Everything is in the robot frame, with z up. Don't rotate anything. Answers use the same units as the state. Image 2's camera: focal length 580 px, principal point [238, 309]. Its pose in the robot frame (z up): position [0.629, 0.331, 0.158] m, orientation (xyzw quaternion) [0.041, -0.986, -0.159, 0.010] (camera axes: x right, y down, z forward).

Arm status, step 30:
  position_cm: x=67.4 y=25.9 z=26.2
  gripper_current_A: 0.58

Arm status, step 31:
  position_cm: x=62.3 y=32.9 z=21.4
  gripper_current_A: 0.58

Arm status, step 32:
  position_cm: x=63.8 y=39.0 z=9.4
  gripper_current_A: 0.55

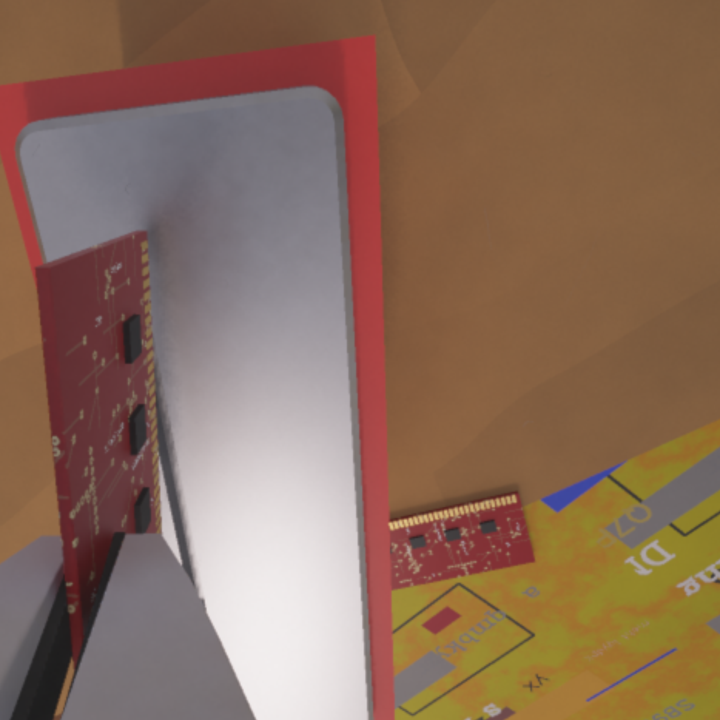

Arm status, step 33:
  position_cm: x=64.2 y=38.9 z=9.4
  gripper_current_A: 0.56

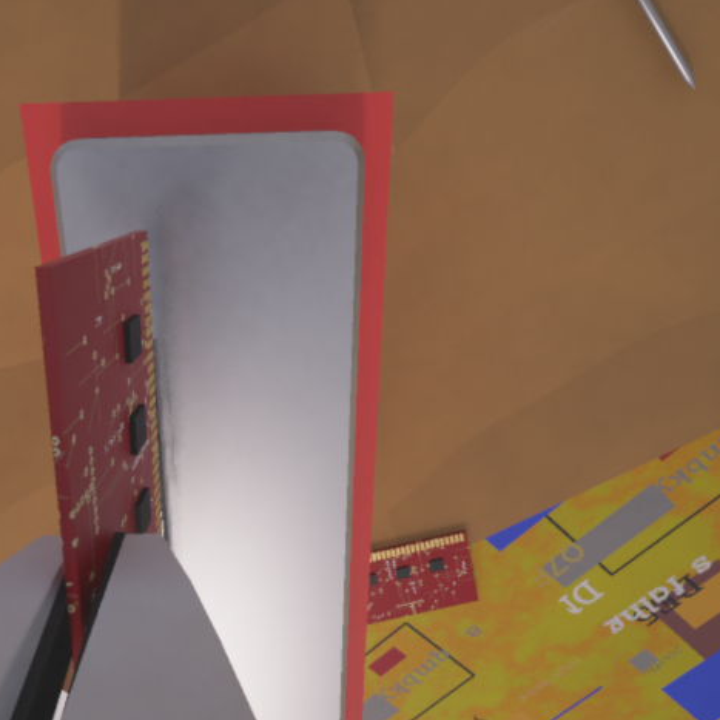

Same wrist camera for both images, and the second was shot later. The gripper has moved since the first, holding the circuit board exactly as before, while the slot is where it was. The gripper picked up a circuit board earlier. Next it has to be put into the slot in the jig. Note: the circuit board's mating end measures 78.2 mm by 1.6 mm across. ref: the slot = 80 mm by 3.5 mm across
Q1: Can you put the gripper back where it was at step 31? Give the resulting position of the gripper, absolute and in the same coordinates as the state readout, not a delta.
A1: x=62.3 y=32.9 z=21.4
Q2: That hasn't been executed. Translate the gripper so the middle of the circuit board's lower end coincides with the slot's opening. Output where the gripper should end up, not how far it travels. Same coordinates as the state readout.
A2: x=63.9 y=41.1 z=8.5
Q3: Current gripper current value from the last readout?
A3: 0.56 A
